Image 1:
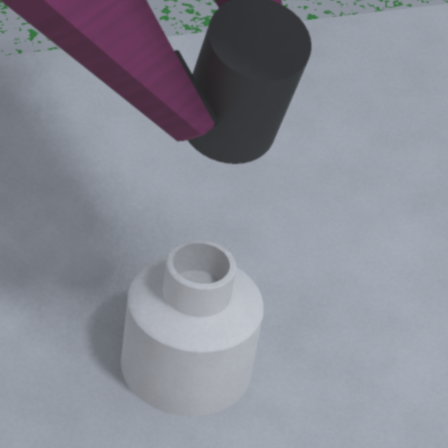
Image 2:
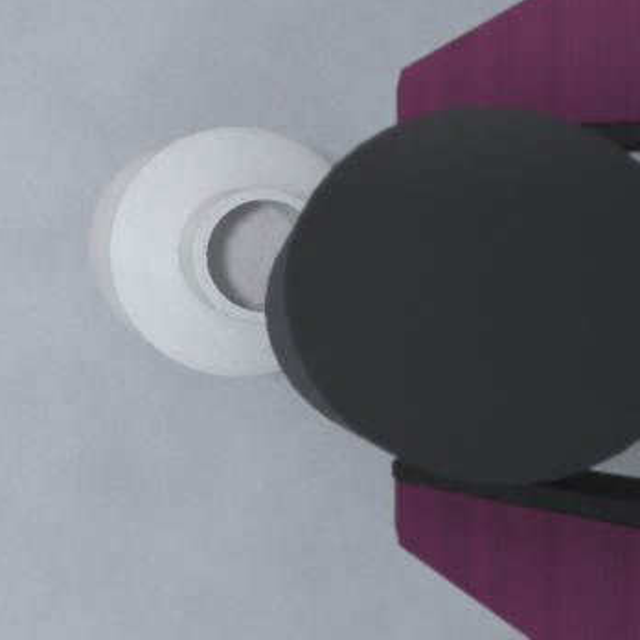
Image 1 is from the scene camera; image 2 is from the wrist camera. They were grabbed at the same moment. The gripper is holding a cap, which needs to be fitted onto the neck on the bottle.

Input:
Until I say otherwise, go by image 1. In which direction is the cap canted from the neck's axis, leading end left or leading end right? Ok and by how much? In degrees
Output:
left, 8°
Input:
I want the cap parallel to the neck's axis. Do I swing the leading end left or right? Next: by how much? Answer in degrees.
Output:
right, 8°
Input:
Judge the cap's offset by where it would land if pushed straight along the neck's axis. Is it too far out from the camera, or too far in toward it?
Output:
Too far out from the camera, 3 mm.
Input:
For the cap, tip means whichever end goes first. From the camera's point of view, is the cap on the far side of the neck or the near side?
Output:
The far side
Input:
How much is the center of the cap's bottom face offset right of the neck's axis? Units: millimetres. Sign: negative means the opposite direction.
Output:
1
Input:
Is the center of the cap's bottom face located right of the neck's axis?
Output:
yes
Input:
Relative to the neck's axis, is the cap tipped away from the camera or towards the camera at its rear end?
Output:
towards
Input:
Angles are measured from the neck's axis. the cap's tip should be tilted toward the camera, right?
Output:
yes
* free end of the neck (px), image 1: (201, 263)
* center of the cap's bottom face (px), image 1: (227, 124)
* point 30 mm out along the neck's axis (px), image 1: (215, 167)
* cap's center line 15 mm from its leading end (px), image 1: (243, 82)
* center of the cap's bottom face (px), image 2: (402, 311)
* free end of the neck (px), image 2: (264, 256)
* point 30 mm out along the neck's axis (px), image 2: (354, 269)
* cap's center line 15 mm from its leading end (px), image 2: (436, 303)
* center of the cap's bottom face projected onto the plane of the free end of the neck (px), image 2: (266, 280)
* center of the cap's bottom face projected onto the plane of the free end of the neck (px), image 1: (207, 256)
